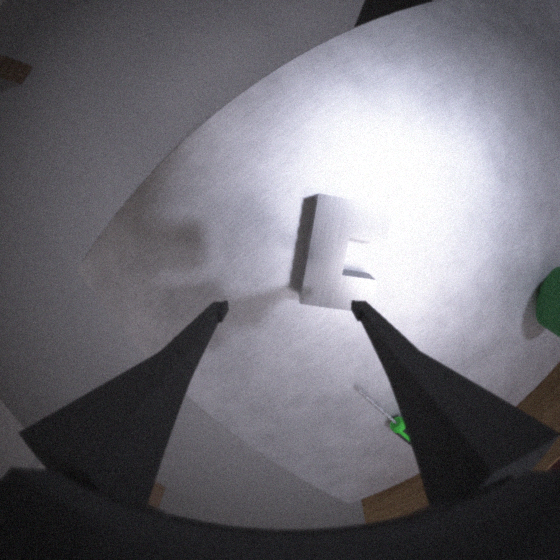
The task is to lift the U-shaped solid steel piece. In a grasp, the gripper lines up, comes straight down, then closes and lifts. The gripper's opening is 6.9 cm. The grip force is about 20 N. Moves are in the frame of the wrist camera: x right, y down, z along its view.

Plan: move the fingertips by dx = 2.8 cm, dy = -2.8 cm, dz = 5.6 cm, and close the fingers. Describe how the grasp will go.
It's held firmly, and lifts cleanly.

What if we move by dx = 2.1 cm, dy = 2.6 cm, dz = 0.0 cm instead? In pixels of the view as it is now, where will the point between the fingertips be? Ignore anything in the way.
[326, 349]

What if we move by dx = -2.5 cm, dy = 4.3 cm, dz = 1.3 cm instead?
[249, 371]
